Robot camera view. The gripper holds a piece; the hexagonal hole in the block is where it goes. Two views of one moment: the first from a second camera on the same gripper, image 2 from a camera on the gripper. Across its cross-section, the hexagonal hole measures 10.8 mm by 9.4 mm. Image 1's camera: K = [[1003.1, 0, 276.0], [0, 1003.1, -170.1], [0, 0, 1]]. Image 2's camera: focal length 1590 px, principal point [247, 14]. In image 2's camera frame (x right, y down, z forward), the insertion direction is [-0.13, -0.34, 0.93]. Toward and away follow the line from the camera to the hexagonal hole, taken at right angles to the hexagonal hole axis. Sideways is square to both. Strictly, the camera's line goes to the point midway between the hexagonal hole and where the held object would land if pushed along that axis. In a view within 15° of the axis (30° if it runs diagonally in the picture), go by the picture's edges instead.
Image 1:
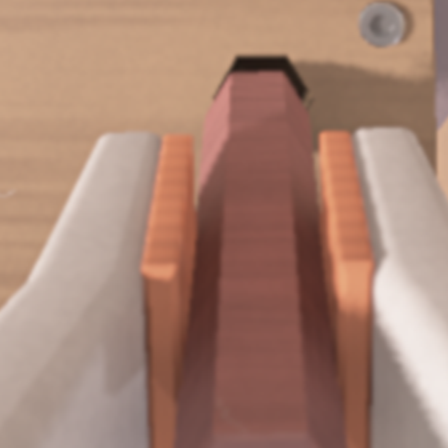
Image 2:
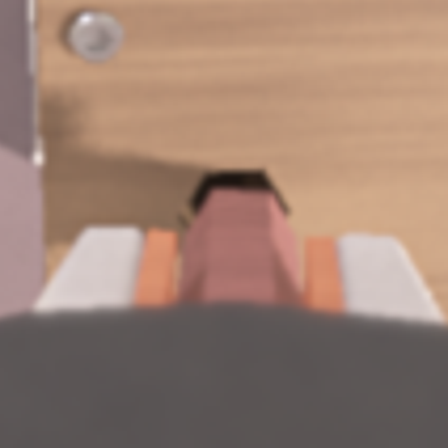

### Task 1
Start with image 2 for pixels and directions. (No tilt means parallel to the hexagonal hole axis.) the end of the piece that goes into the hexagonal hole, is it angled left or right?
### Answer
right
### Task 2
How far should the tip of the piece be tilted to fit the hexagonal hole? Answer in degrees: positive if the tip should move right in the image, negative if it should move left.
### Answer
-5°
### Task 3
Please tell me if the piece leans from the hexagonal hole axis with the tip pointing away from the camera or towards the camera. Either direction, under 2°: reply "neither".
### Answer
away
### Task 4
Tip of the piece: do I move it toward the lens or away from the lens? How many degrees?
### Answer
Toward the lens, 11°
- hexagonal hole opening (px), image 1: [263, 98]
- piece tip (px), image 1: [257, 113]
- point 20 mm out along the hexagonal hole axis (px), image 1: [233, 172]
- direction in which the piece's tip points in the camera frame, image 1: [-0.02, -0.20, 0.98]
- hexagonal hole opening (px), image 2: [235, 214]
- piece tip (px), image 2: [241, 237]
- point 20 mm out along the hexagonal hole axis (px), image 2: [263, 323]
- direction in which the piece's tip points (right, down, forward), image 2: [0.01, -0.19, 0.98]
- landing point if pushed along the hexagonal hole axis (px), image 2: [235, 214]
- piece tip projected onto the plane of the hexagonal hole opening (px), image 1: [263, 98]
